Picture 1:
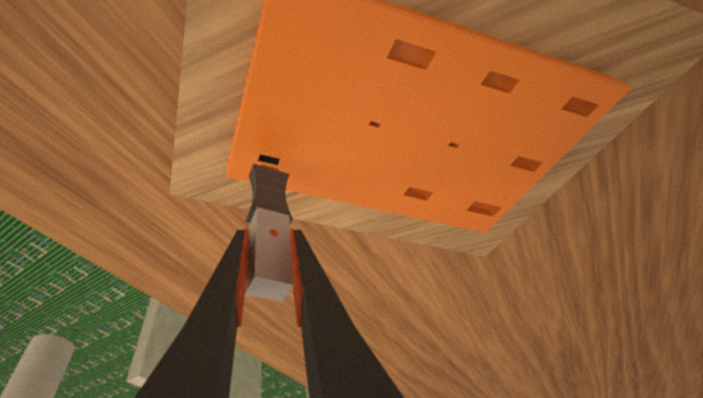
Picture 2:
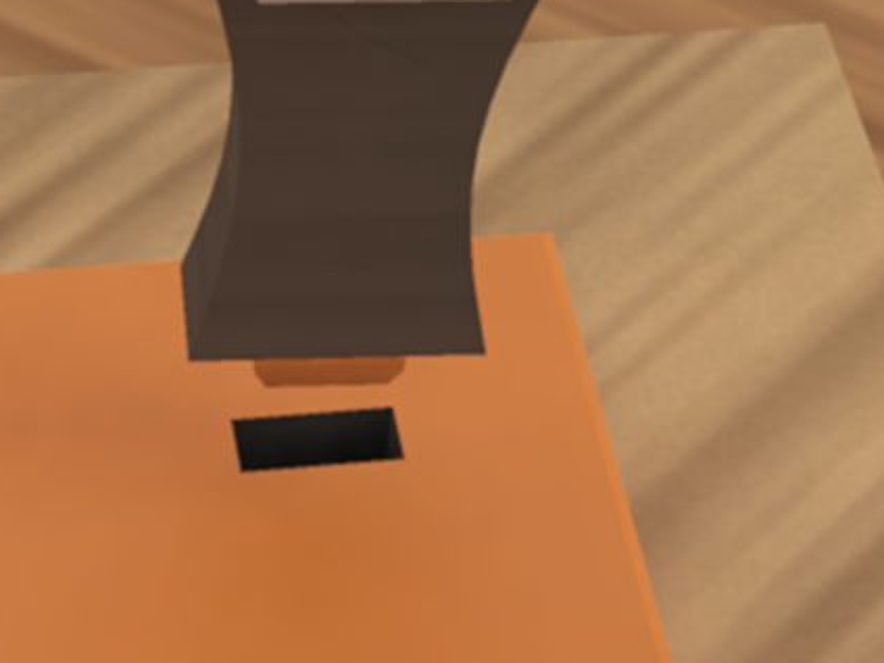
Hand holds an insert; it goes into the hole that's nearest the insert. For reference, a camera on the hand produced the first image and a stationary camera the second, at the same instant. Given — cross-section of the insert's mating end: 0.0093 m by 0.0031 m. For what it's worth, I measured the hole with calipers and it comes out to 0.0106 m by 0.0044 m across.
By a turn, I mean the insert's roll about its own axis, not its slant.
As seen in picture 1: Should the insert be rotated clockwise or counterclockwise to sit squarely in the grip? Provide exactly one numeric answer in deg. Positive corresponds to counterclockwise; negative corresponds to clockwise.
19.2
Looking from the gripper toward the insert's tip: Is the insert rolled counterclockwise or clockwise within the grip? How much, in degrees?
19.2° clockwise
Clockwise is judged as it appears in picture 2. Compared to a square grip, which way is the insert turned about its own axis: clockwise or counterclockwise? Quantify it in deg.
19.2° clockwise
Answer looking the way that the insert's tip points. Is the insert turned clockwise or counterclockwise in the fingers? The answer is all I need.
Clockwise
